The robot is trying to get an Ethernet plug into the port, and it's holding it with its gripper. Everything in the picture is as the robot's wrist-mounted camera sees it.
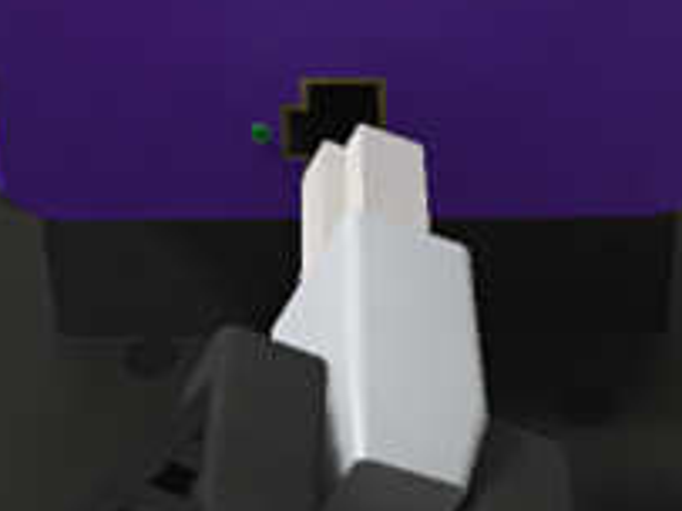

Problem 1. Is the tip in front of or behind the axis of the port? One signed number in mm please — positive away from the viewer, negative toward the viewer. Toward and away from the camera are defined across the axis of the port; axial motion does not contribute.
-2
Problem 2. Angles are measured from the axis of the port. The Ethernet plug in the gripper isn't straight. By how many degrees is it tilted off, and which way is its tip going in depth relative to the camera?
3°, tip toward the camera
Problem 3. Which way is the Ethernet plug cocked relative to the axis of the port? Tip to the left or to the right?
left
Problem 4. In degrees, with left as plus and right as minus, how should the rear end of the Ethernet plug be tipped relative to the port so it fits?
+2°
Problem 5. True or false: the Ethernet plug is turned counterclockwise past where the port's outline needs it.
False
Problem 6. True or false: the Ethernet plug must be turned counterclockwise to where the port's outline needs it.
True
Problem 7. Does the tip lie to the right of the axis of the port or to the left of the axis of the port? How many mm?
2 mm right
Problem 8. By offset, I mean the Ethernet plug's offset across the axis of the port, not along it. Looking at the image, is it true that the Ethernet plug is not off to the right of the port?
No
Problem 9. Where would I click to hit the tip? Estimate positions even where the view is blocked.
(365, 174)
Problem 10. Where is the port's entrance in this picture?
(344, 132)
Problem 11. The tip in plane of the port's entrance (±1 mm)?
no
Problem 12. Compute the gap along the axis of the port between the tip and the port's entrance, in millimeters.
9
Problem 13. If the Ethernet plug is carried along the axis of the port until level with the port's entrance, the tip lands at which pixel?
(366, 117)
